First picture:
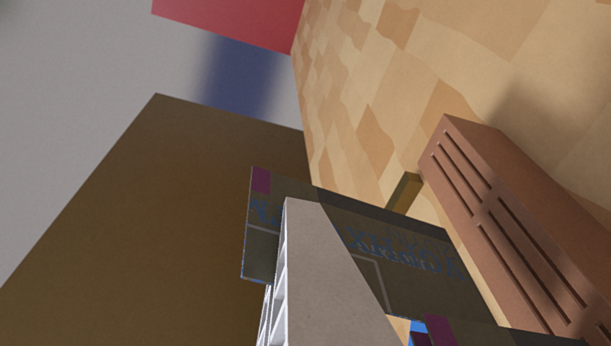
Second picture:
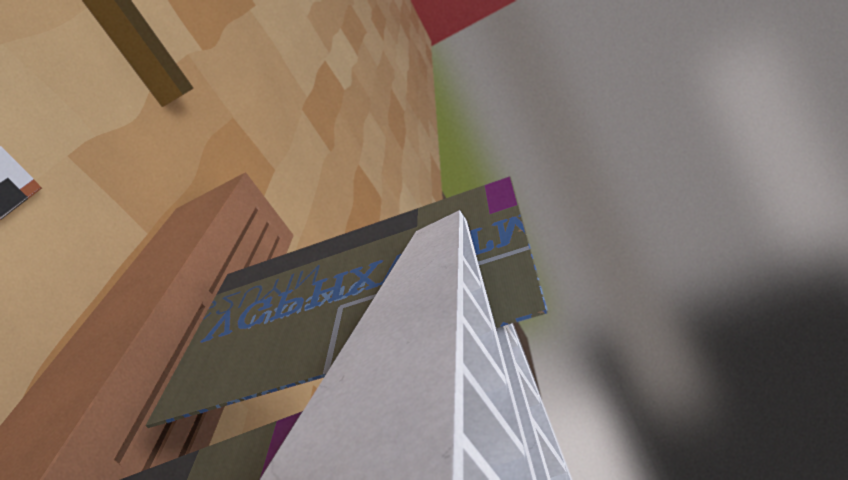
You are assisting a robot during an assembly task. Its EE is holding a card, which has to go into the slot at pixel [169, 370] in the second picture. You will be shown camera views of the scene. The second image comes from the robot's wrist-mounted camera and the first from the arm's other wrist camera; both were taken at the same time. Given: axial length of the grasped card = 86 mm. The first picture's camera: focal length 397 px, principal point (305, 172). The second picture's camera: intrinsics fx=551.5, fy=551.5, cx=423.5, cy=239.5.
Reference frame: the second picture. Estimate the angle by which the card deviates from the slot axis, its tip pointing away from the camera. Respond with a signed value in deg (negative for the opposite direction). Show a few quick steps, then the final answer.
If it were straight, the card would be seen about 51° from end-on
It's seen about 54° from end-on
Its rear end leans 54 - 51 = 3° away from the camera, so its tip points toward the camera
=> -3
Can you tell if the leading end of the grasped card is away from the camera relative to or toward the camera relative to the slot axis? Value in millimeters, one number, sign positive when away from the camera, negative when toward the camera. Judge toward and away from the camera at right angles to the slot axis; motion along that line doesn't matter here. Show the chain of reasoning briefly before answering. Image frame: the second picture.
The second picture: tip at (193, 338), slot at (169, 370)
The first picture: tip at (471, 277), slot at (509, 272)
Let g be the gap along the axis, d the offset away from the second picture's camera, and s the offset downward in the second picture
s ≈ -4.9 mm
In the second picture it looks 7.7 mm out along the axis: 0.74 g + 0.67 d + 0.01 s = 7.7
In the first picture it looks 4.7 mm across the axis (down is positive): -0.93 d - 0.37 s = 4.7
Solving: g = 13.3 mm, d = -3.1 mm
=> -3.1
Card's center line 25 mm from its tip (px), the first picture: (413, 260)
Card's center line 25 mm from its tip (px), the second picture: (280, 310)
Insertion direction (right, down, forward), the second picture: [-0.88, 0.39, 0.26]
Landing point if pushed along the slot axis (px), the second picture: (153, 356)
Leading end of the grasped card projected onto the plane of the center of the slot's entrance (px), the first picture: (501, 283)
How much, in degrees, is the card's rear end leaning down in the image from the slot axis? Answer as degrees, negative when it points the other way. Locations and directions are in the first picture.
-4
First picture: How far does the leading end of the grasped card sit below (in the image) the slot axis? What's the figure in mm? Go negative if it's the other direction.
4.6
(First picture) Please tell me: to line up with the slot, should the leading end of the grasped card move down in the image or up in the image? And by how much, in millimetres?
4.6 mm up
